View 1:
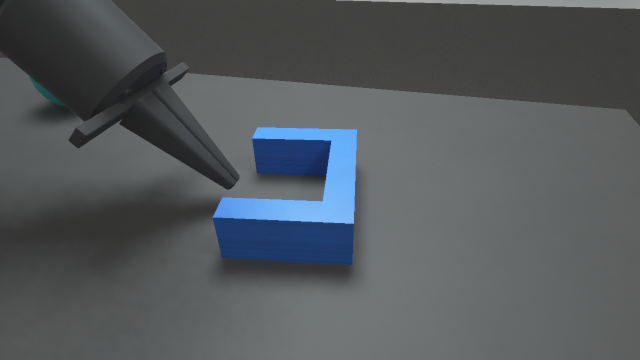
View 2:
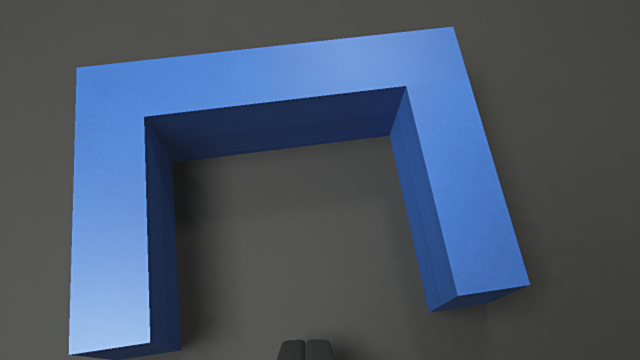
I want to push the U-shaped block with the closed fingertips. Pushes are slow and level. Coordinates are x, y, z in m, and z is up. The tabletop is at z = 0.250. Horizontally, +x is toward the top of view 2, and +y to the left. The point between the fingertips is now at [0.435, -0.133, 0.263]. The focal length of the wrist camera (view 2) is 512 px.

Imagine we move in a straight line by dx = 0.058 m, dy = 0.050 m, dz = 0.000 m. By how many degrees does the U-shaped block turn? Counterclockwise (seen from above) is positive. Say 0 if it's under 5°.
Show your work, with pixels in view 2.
The push goes from [306, 349] to [125, 125].
In view 2, it goes mostly up.
The center of mass is at [284, 159].
The push's line passes left of the center of mass.
Pushing up, left of the center of mass, turns it clockwise.
Answer: -26
